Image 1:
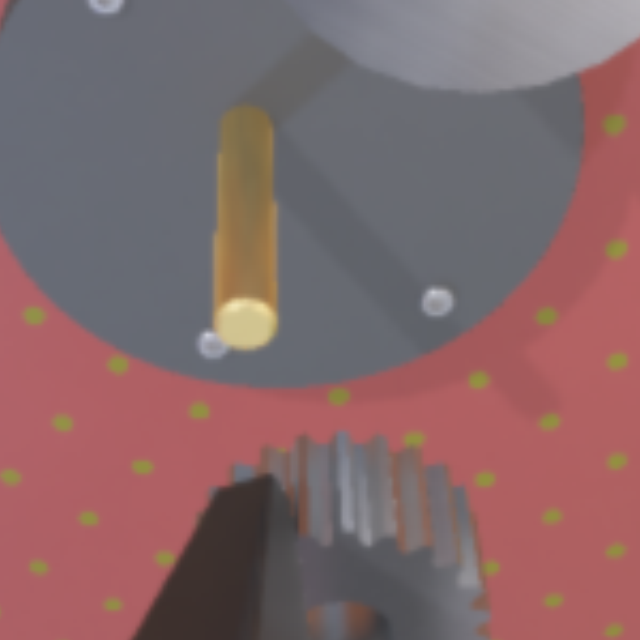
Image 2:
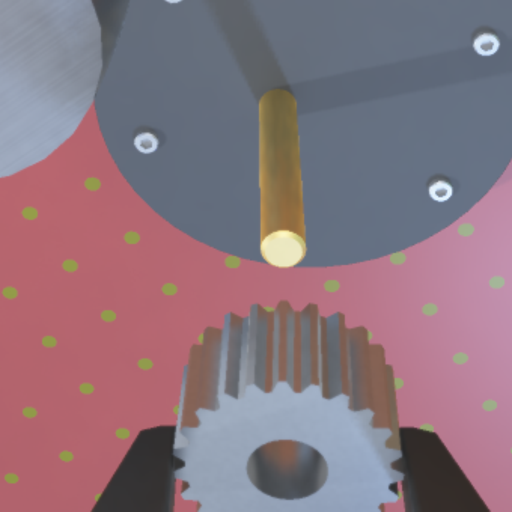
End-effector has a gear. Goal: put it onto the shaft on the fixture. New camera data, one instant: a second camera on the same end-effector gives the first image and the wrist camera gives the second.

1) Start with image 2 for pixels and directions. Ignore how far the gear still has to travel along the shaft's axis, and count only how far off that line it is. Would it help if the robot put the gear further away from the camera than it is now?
Yes
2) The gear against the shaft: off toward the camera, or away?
toward the camera
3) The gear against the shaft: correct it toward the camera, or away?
away
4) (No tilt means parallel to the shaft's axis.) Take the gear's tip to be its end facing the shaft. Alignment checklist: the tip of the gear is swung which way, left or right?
right
